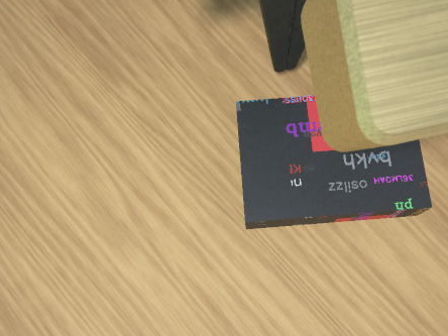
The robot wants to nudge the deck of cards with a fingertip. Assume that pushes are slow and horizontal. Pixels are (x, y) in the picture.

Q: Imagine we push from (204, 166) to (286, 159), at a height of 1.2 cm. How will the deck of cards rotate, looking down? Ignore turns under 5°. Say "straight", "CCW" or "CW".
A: straight
